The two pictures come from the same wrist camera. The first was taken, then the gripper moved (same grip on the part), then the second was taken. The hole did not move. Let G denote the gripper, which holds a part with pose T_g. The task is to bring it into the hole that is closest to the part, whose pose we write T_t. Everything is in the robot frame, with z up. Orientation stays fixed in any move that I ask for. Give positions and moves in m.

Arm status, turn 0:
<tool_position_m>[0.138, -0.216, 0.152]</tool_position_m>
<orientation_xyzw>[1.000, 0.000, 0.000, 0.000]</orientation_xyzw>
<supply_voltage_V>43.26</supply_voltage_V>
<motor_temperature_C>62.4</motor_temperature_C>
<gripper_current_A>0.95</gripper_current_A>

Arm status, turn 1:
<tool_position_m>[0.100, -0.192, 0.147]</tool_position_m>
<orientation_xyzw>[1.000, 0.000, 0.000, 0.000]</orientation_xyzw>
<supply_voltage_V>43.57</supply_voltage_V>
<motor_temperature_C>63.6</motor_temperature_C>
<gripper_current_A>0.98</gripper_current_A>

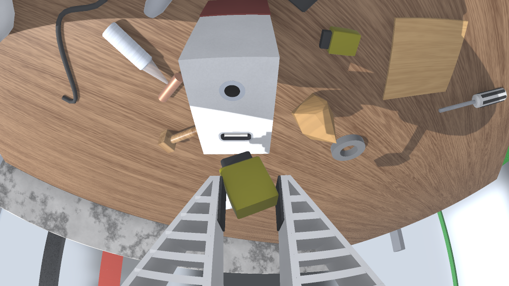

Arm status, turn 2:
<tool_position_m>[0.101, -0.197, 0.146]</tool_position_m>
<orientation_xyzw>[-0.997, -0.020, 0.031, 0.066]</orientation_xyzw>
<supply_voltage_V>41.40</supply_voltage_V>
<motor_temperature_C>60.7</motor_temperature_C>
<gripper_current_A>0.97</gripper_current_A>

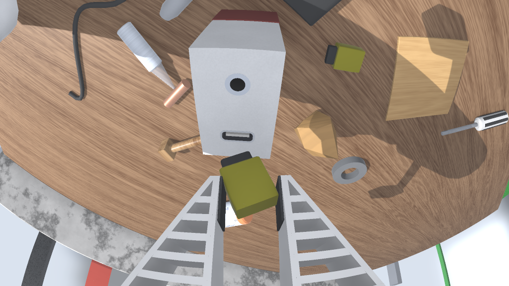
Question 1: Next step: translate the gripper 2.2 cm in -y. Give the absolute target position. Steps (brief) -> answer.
Now at [0.101, -0.197, 0.146]
Move by [0.000, -0.022, 0.000]
x: 0.101 + 0.000 = 0.101
y: -0.197 - 0.022 = -0.219
z: 0.146 + 0.000 = 0.146
Answer: [0.101, -0.219, 0.146]
